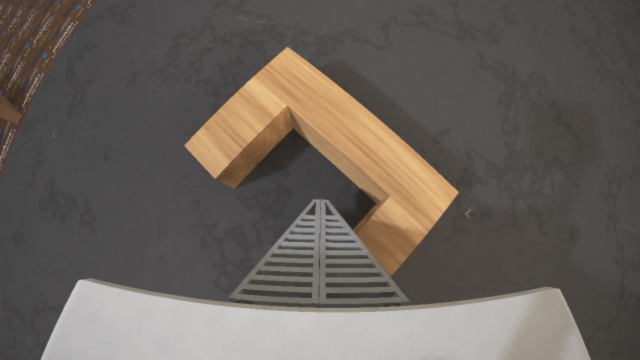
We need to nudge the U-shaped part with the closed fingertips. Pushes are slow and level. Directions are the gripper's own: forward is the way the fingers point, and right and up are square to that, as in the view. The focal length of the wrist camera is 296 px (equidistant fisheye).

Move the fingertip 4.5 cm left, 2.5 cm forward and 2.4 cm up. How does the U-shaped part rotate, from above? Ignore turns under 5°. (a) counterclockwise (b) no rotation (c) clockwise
c

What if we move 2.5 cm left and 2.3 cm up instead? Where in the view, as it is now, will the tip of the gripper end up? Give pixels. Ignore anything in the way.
(251, 154)

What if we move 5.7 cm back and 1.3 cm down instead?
(317, 356)
